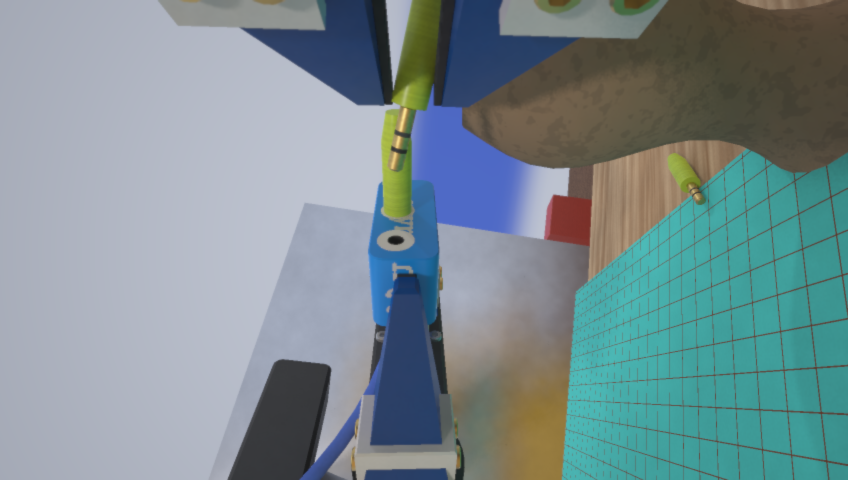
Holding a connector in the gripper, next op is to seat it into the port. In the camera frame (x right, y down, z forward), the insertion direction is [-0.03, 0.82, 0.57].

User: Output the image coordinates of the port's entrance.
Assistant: (395, 240)
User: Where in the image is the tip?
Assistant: (394, 169)
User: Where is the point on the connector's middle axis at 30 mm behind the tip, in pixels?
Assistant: (428, 19)
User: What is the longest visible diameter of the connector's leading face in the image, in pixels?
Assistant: 11 px
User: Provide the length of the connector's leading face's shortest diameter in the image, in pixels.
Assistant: 3 px
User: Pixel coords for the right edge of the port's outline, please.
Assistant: (404, 240)
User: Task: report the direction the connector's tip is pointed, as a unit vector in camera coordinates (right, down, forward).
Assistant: [-0.25, 0.86, 0.43]
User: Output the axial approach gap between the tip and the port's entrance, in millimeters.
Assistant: 17.9 mm
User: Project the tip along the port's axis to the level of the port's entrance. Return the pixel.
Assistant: (396, 237)
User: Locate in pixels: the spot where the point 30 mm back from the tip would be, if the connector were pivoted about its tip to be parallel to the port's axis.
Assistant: (390, 13)
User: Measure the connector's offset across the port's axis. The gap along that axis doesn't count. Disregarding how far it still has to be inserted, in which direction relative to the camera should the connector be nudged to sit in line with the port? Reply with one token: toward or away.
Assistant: toward
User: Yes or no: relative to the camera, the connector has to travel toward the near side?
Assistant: Yes
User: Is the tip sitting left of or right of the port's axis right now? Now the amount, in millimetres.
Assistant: right, 0.1 mm
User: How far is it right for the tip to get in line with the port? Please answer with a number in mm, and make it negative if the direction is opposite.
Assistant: -0.1
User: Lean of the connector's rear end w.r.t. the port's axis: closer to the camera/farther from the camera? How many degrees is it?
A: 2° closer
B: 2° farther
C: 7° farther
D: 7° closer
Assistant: C
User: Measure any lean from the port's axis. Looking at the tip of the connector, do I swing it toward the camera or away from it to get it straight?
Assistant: Away
